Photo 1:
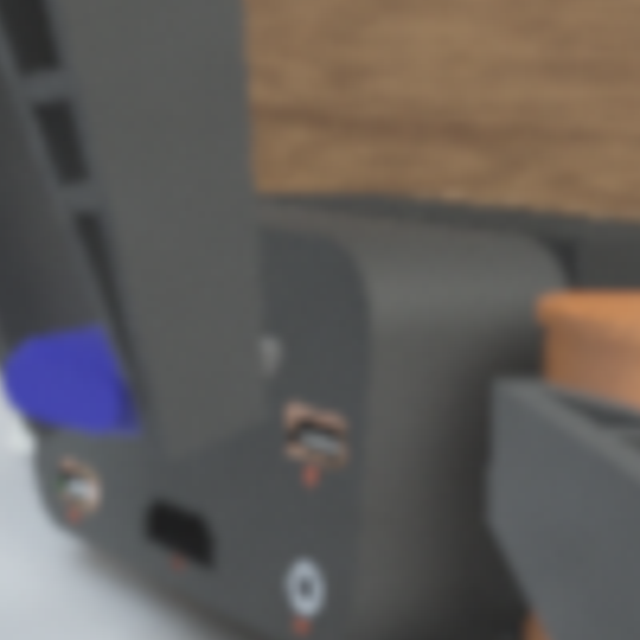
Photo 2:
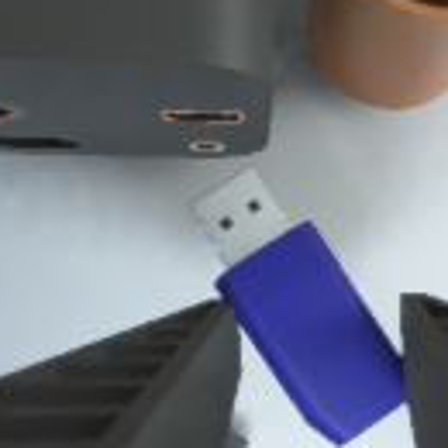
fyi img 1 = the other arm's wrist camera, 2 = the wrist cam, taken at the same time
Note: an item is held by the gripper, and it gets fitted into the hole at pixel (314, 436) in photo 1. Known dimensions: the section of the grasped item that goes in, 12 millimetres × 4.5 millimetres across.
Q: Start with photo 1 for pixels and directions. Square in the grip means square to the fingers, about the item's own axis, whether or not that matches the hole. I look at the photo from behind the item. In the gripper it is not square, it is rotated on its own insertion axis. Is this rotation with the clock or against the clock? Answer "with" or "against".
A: with
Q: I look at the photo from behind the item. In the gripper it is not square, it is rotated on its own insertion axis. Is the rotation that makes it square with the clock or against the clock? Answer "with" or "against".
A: against
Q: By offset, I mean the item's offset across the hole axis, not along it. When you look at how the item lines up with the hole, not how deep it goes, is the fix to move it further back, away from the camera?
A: Yes
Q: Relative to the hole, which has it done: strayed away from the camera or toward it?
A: toward
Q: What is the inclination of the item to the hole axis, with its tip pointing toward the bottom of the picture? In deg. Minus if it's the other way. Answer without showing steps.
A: -6
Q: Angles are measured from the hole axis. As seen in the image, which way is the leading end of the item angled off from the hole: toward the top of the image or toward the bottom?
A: top
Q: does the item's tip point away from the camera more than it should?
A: yes
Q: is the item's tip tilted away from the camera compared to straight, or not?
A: yes
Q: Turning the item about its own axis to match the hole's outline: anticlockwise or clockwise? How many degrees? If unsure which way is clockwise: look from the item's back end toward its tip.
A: 7 deg anticlockwise
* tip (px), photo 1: [236, 348]
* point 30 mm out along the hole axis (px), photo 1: [119, 448]
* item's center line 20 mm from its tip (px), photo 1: [165, 367]
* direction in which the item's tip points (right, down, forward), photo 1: [0.47, -0.19, 0.86]
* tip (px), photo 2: [219, 188]
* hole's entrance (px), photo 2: [202, 116]
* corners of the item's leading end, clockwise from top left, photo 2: [188, 204], [251, 165], [248, 173], [186, 211]
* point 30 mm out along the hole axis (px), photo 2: [202, 289]
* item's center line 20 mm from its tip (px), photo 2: [288, 292]
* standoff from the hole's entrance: 15 mm
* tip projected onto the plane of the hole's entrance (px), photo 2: [219, 94]
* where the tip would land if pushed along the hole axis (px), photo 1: [333, 345]
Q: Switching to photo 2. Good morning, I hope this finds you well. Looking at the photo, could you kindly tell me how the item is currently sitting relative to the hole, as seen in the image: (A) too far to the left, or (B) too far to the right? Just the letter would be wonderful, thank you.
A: B
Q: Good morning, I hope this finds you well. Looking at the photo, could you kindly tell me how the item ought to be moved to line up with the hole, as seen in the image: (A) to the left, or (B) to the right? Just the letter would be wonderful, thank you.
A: A
